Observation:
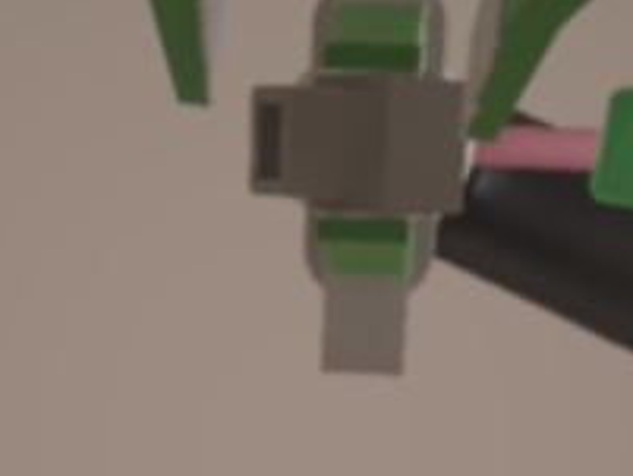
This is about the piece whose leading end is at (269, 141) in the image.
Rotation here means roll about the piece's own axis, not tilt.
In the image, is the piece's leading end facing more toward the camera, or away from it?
Toward
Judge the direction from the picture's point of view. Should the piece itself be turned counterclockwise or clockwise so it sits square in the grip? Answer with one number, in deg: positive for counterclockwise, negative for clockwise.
0
